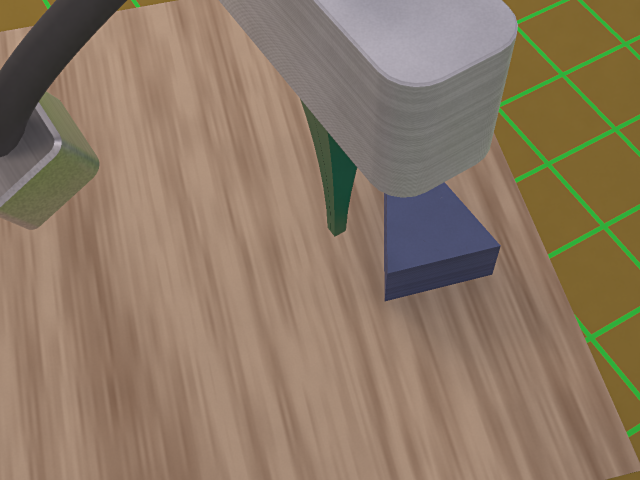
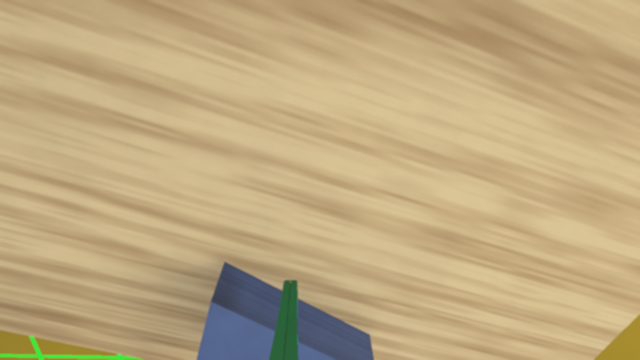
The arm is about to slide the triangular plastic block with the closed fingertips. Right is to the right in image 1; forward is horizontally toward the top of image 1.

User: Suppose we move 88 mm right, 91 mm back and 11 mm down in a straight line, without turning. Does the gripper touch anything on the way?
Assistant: Yes
